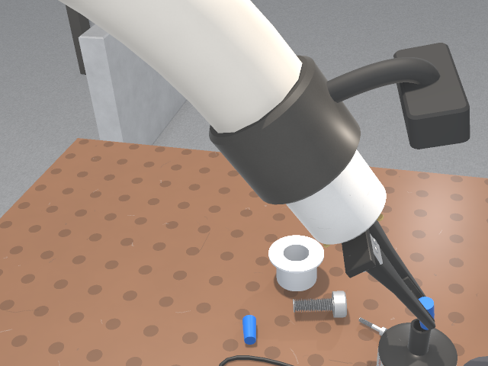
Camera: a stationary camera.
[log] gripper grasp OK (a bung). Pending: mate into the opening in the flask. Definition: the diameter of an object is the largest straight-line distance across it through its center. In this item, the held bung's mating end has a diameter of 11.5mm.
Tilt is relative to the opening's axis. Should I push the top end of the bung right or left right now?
Right

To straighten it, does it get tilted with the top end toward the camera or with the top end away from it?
Top away

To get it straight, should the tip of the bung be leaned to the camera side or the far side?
Lean it 5.7° to the camera side.
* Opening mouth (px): [421, 325]
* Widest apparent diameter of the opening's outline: 17 px
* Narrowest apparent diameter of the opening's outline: 11 px
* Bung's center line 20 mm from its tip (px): [425, 306]
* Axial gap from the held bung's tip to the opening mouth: 1.5 mm
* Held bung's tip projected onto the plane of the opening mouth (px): [427, 325]
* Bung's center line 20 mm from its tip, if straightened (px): [430, 305]
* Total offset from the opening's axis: 4.3 mm
